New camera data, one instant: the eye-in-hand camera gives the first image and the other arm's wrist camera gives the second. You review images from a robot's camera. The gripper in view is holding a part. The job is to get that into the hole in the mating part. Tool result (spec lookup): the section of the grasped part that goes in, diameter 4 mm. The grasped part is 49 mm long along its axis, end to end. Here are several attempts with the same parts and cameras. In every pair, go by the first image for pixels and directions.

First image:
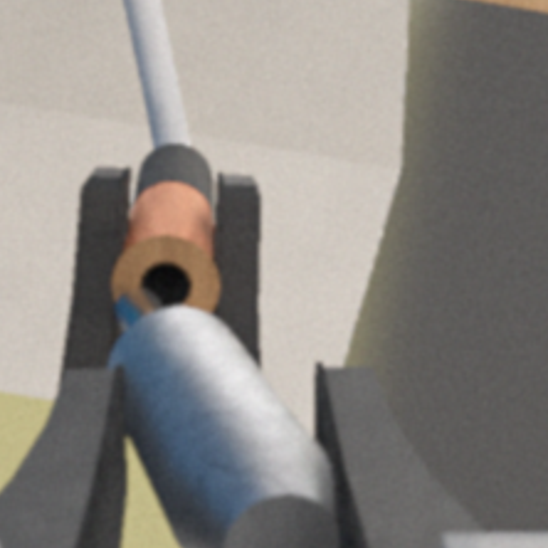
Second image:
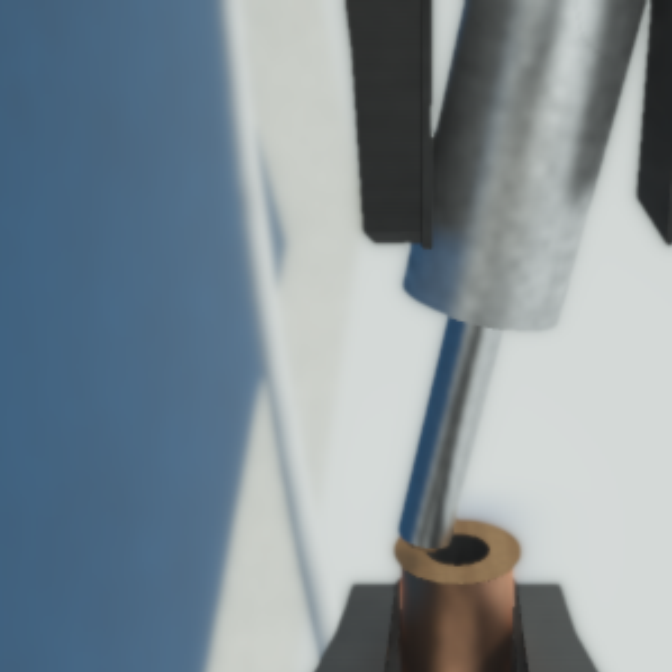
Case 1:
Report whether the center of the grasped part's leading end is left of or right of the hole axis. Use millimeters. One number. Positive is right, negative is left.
-2.4
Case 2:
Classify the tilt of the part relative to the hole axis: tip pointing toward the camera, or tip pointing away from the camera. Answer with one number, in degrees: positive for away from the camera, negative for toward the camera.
5
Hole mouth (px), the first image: (166, 285)
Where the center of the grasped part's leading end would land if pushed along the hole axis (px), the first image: (136, 301)
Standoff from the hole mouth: 1.6 mm

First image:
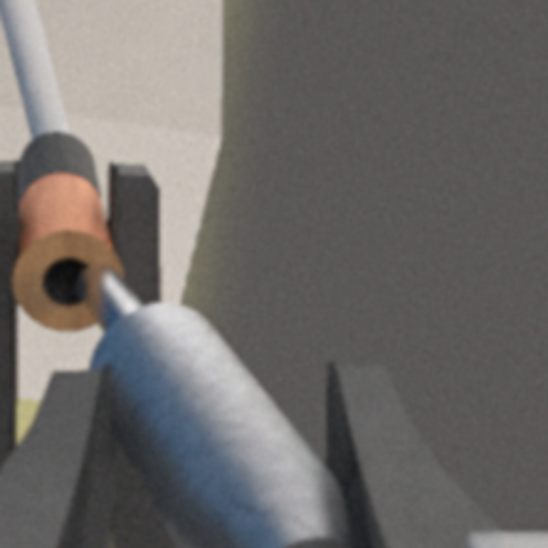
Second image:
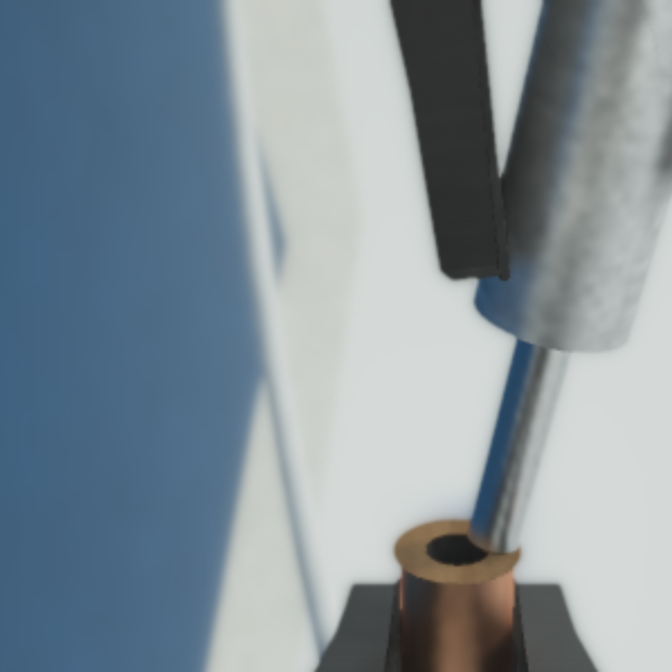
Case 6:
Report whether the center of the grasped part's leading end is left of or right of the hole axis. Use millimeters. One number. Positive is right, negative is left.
2.5
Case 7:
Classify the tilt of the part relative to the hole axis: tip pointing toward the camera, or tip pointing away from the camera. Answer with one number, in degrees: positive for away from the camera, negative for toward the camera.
-3
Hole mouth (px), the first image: (68, 281)
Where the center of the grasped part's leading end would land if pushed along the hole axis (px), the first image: (97, 281)
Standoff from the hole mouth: 0.4 mm

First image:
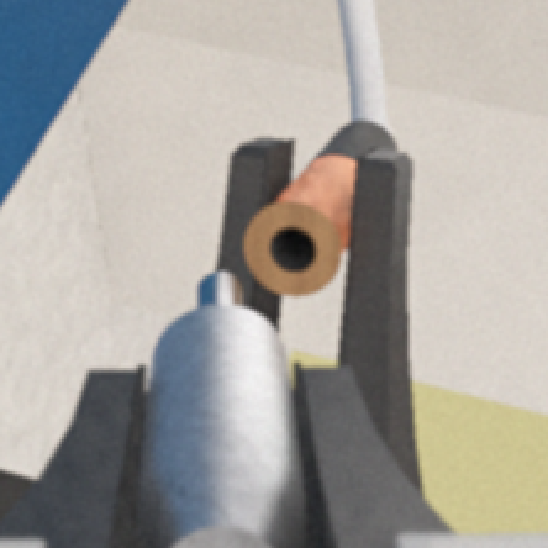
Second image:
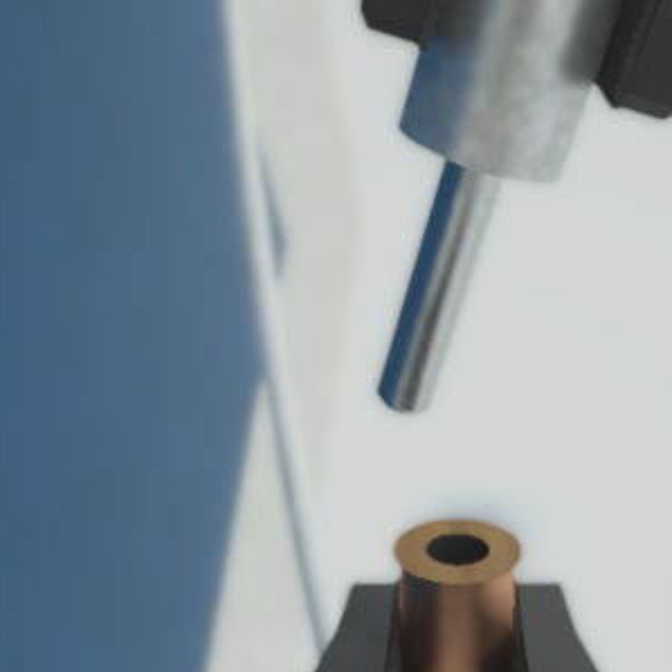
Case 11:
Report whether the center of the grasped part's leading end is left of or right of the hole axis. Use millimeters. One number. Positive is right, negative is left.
-4.0
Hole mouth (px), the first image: (293, 249)
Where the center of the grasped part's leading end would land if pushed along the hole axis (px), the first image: (252, 249)
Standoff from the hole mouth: 11.7 mm
